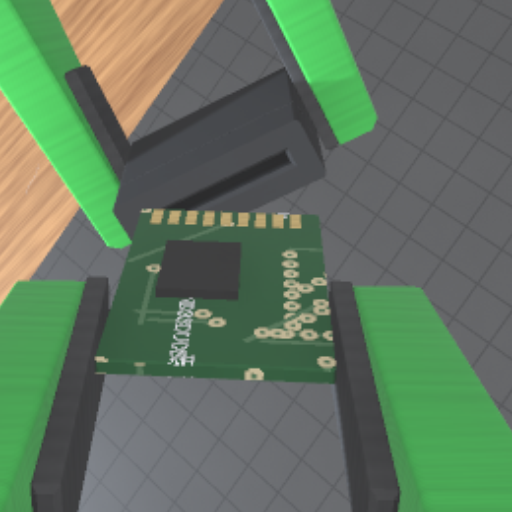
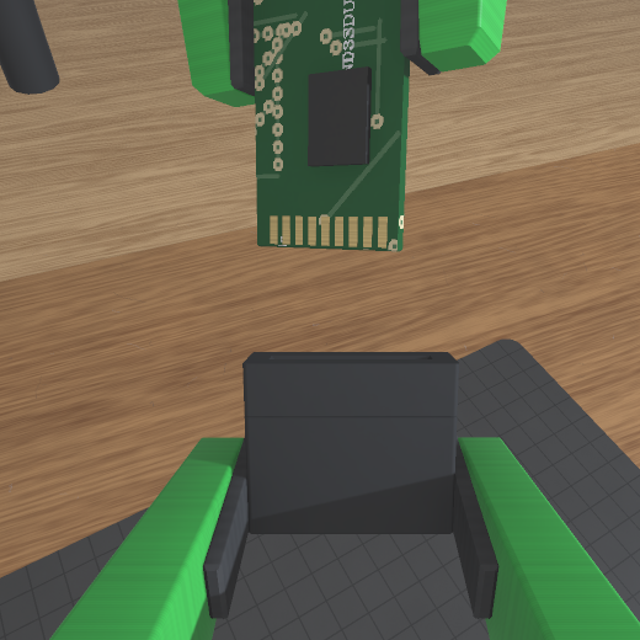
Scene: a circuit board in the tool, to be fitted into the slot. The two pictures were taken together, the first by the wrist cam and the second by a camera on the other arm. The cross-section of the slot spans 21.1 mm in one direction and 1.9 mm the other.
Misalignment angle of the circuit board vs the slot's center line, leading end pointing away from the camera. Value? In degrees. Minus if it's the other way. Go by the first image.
1
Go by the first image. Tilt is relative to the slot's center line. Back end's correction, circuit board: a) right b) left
a
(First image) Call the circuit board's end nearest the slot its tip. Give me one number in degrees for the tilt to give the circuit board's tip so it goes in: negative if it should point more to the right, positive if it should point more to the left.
+2°
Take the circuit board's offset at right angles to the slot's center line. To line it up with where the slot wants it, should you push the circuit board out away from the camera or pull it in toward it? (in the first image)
Push out
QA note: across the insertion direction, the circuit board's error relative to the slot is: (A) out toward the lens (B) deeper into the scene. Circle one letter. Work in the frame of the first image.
A
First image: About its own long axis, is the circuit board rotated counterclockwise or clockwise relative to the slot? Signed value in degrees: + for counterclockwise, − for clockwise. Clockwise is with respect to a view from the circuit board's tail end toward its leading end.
-29
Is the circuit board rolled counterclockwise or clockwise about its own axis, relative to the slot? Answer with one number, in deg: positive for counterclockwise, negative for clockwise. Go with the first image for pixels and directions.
-29
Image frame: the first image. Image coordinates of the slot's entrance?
(218,192)
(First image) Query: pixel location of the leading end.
(230,217)
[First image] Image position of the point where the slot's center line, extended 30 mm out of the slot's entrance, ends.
(212,314)
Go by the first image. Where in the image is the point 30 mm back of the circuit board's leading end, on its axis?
(215,363)
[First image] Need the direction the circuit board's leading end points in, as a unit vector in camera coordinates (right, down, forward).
[0.05, -0.37, 0.93]
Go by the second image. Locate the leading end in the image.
(325,248)
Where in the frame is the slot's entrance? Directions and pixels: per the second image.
(350,357)
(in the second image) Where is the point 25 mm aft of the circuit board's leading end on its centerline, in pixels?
(327,34)
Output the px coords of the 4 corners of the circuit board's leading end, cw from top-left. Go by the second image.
(257,246), (264,246), (402,251), (397,251)
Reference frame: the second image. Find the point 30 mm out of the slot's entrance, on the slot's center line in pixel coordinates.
(350,126)
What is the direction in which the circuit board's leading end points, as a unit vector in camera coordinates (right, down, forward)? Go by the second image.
[-0.02, 0.97, 0.22]
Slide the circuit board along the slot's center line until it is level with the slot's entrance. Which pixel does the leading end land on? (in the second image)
(326,360)
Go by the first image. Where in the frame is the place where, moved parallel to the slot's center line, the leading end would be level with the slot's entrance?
(231,167)
